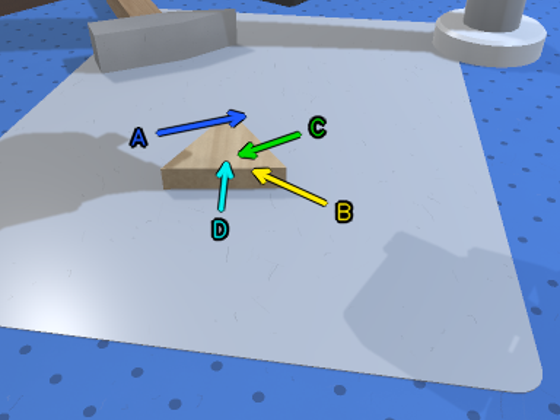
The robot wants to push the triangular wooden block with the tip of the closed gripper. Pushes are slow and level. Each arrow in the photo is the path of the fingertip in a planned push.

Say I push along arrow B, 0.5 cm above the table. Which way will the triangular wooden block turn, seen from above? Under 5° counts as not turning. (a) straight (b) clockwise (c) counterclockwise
c
